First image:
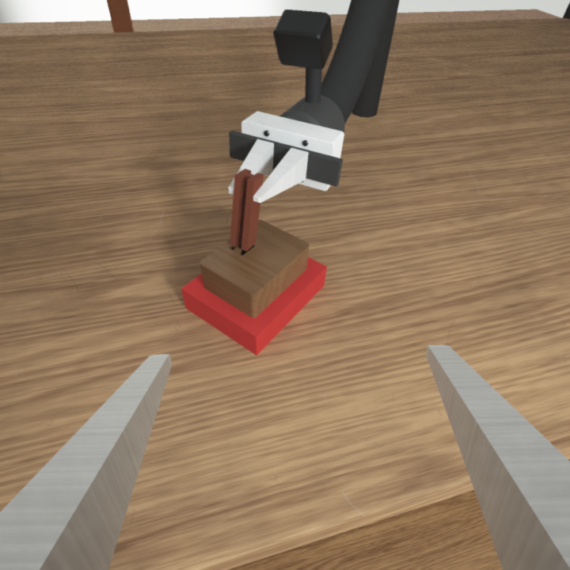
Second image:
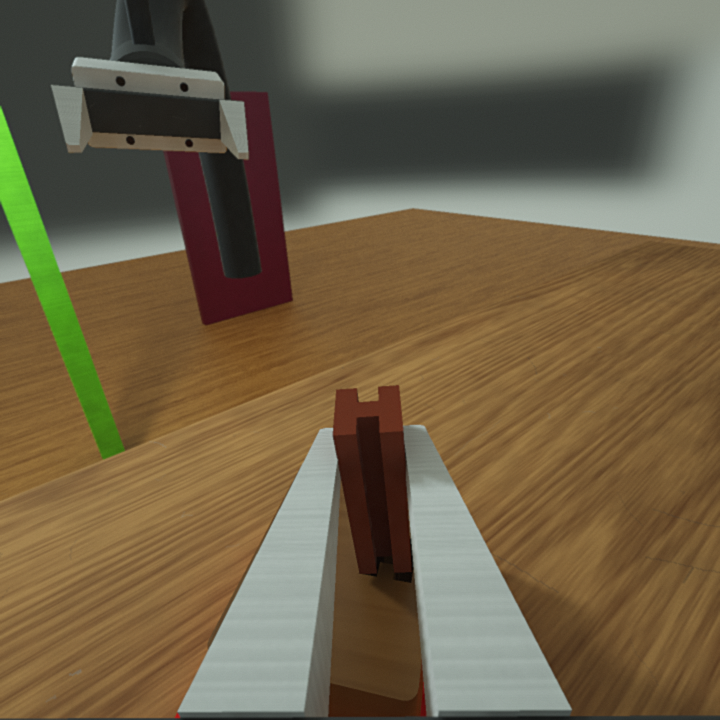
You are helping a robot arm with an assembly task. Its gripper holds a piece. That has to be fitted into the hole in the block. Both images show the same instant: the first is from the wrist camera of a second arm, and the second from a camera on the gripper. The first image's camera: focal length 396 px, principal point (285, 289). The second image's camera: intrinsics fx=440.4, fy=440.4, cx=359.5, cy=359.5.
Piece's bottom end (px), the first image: (242, 243)
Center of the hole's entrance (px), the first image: (241, 246)
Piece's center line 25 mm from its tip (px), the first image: (245, 215)
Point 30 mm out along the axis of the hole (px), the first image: (239, 215)
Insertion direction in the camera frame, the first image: [-0.04, 0.69, 0.72]
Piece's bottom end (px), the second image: (384, 548)
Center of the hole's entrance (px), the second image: (389, 555)
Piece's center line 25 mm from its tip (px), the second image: (378, 497)
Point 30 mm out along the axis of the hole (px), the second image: (387, 480)
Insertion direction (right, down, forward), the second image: [0.05, 0.89, 0.45]
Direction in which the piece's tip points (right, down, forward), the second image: [0.10, 0.80, 0.59]
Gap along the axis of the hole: 3.3 mm
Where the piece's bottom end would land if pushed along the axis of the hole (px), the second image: (384, 555)
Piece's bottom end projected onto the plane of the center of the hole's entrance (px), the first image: (243, 247)

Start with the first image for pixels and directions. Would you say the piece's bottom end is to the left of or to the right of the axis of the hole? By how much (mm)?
1.2 mm right

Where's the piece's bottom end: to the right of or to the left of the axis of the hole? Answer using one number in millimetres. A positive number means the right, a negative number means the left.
1.2

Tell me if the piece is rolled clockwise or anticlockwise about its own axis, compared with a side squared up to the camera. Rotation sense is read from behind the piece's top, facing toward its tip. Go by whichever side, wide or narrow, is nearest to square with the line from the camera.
Clockwise

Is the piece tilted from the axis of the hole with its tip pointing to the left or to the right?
Left

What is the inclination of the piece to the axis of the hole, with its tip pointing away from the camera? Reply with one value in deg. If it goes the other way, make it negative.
-6.7

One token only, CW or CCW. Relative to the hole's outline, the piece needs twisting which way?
CW

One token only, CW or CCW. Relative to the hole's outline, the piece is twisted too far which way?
CCW

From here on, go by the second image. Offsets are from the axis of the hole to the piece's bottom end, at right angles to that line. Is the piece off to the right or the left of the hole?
It's off to the left.

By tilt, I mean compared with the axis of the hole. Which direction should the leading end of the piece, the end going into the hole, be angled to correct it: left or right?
left

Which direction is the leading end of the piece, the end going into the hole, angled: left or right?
right
